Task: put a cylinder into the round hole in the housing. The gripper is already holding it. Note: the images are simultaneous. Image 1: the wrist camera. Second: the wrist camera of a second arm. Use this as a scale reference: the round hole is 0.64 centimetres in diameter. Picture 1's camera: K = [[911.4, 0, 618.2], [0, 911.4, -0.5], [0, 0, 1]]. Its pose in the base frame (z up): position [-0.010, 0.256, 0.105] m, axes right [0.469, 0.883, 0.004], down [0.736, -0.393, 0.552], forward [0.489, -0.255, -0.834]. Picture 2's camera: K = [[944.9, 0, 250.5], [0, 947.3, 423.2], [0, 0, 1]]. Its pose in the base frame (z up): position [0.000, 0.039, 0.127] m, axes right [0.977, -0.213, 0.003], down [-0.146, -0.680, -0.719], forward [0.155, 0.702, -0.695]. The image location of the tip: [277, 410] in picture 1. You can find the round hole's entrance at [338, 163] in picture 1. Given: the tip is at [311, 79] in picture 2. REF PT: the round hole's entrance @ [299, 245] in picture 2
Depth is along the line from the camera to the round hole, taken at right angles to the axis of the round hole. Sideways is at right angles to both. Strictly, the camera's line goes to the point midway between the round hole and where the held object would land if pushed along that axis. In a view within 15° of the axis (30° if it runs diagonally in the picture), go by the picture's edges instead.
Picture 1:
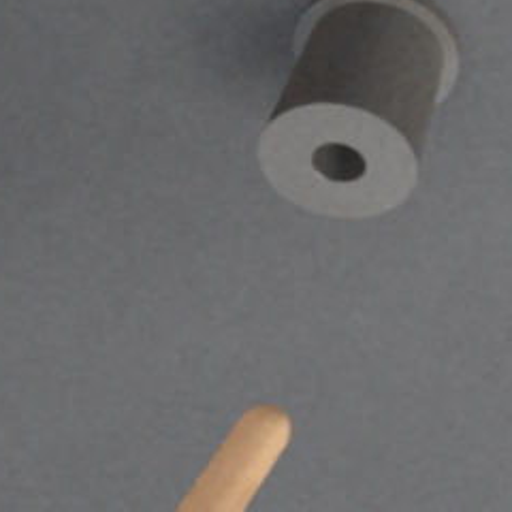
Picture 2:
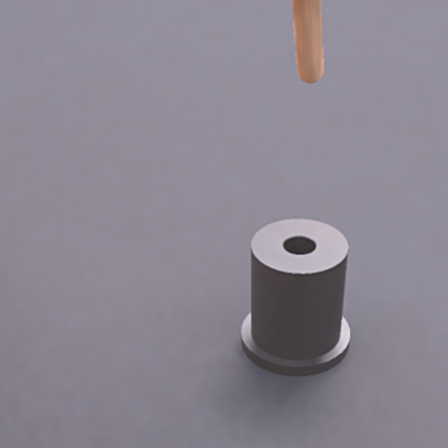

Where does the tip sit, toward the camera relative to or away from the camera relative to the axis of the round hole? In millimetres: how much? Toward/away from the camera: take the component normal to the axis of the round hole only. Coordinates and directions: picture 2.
2.4 mm away
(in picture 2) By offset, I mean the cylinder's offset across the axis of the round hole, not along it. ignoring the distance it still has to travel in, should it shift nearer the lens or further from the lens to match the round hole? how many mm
nearer the lens, 2.4 mm
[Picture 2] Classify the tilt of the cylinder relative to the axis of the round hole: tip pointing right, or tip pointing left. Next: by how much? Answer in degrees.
5° right
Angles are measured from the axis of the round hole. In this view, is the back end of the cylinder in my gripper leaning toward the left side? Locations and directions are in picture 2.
Yes
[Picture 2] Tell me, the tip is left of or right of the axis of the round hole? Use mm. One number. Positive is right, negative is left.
0.7
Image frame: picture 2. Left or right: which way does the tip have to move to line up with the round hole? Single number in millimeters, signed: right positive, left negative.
-0.7
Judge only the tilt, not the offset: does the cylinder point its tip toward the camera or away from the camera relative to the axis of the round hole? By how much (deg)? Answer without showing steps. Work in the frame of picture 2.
16° away
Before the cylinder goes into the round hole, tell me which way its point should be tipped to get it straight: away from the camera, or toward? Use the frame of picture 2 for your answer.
Toward
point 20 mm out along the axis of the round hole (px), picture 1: [289, 300]
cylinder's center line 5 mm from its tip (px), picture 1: [244, 460]
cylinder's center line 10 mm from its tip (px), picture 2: [307, 30]
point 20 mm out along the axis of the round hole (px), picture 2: [303, 150]
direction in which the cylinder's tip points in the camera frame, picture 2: [0.10, 0.50, 0.86]
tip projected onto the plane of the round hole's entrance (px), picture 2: [303, 238]
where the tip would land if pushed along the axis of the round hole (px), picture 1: [359, 164]
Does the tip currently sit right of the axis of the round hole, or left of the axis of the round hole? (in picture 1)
right
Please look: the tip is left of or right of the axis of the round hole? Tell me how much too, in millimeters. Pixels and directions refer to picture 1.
2.4 mm right
